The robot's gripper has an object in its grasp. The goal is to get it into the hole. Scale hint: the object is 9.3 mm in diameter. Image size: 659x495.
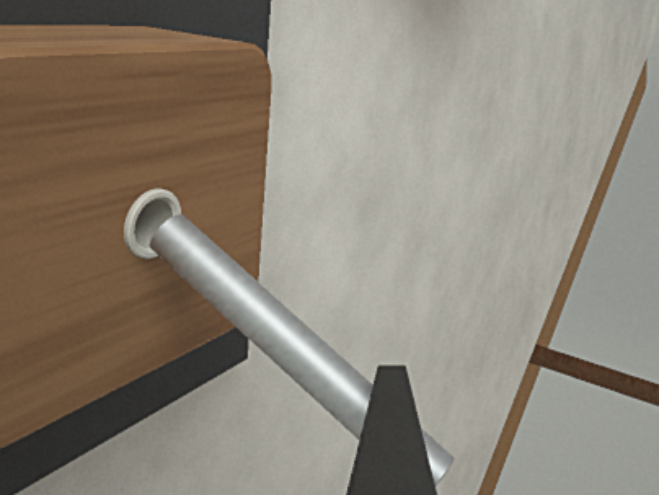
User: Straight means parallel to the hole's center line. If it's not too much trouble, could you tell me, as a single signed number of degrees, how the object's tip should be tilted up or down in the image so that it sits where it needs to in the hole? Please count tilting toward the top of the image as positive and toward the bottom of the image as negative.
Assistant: -22°

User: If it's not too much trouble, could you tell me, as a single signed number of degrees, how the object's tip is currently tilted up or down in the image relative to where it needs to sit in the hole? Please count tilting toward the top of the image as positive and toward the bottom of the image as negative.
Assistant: +22°

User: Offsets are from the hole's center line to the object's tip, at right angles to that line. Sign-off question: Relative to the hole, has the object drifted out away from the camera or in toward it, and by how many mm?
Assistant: In toward the camera, 1.0 mm

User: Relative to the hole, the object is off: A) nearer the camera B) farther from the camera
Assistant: A

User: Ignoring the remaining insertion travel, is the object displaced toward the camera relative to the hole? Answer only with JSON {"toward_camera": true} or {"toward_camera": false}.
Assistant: {"toward_camera": true}

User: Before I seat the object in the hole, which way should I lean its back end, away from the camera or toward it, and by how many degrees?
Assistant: Toward the camera, by 18 degrees.

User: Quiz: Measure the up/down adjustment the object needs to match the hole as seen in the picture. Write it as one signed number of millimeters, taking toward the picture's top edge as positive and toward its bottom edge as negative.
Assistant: +0.7 mm
